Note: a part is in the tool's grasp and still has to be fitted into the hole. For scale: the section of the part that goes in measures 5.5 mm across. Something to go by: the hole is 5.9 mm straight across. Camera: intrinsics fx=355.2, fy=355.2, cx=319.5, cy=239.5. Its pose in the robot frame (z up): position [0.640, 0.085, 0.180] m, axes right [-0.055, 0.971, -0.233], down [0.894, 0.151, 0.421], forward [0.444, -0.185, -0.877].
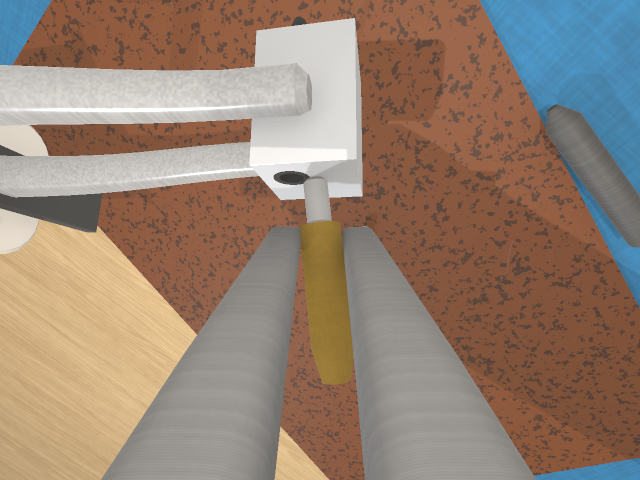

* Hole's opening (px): (291, 178)
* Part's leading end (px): (314, 179)
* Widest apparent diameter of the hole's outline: 25 px
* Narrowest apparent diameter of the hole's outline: 9 px
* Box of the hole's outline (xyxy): [279, 173, 304, 182]
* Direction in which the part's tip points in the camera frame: [-0.10, -0.98, 0.18]
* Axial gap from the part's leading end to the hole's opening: 0.6 mm
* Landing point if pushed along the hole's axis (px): (315, 176)
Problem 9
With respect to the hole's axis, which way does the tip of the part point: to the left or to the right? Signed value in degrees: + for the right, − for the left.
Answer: -7
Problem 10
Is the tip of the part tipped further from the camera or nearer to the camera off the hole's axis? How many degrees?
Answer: 1° nearer
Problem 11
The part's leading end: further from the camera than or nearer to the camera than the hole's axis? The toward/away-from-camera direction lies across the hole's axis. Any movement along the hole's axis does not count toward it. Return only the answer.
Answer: Nearer
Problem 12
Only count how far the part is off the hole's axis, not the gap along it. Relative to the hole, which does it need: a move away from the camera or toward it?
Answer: away
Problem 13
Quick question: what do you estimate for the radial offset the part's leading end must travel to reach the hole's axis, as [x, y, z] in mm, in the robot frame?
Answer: [0.8, -5.3, 0.5]
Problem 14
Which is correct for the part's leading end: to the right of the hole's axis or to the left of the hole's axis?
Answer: Right
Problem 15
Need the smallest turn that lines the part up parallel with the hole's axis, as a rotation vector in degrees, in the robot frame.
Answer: [4, -2, -5]
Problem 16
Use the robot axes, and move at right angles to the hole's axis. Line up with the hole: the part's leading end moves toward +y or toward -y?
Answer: -y
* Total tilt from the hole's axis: 7°
